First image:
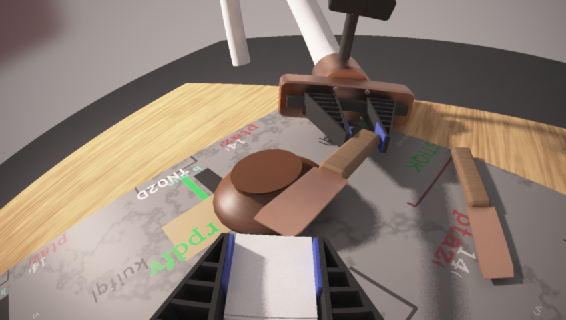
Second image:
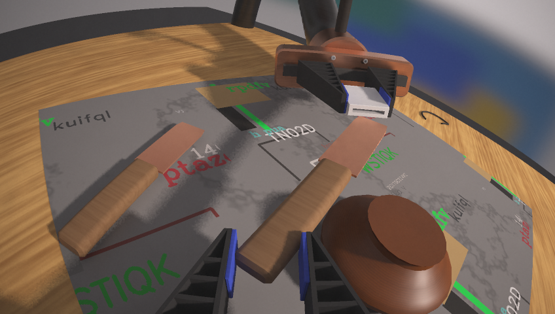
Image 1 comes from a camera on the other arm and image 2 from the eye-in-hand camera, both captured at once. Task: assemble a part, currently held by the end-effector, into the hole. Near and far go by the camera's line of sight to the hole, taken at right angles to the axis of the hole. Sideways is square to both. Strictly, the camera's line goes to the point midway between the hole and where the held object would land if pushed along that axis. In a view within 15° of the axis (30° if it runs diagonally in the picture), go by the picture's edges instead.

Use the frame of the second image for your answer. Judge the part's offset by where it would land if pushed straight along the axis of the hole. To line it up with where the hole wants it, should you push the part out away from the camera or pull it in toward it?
Pull in
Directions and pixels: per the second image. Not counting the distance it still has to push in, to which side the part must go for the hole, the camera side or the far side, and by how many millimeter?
To the camera side, 3.0 mm.
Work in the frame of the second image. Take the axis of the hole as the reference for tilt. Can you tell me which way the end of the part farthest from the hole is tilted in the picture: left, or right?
Left
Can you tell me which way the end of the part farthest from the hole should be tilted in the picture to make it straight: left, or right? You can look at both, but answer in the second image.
Right
